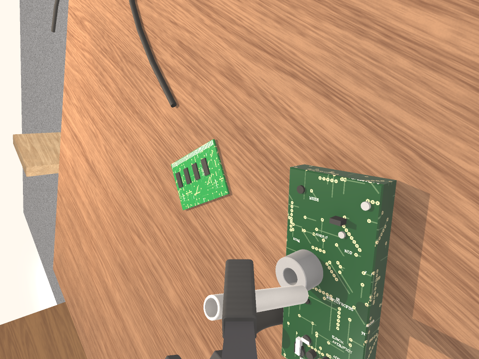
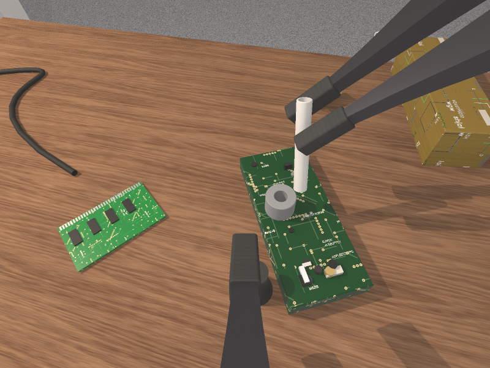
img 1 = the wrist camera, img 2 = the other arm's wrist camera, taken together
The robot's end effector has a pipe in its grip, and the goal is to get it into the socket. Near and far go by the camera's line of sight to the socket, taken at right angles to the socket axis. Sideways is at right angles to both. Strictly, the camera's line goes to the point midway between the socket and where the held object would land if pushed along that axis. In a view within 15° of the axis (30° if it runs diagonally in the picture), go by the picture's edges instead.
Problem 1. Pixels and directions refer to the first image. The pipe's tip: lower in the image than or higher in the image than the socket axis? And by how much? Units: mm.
9.7 mm lower
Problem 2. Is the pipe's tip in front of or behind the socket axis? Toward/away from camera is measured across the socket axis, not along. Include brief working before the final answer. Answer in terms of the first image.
The first image: tip at (300, 294), socket at (290, 276)
The second image: tip at (300, 188), socket at (281, 196)
Let g be the gap along the axis, d the offset away from the first image's camera, and s the offset downward in the first image
s ≈ 9.7 mm
In the first image it looks -0.6 mm out along the axis: 0.72 g + 0.69 d - 0.03 s = -0.6
In the second image it looks 6.6 mm out along the axis: 0.57 g - 0.76 d - 0.3 s = 6.6
Solving: g = 6.7 mm, d = -7.5 mm
Final answer: in front
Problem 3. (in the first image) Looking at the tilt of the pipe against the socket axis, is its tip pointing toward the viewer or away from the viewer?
away
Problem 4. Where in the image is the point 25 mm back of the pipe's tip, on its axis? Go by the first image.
(269, 298)
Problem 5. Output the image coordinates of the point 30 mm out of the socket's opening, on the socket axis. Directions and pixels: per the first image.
(248, 298)
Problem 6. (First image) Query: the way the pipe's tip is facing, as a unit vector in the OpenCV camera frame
[0.67, 0.17, 0.72]
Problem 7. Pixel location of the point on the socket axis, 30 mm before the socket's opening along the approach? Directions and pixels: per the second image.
(284, 167)
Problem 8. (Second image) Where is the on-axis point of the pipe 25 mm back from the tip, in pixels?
(301, 155)
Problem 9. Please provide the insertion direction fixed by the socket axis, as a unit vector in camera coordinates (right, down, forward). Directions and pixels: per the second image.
[0.02, 0.60, 0.80]
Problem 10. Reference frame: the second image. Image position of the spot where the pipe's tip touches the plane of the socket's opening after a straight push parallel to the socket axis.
(298, 194)
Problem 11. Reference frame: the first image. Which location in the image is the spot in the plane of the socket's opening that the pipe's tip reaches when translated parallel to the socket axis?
(308, 289)
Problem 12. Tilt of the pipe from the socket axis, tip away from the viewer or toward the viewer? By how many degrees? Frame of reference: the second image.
17 deg toward
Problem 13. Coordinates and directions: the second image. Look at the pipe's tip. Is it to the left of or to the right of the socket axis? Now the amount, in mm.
11.5 mm right
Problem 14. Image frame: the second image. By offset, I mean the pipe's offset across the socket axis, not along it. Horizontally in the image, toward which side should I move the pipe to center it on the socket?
The left.
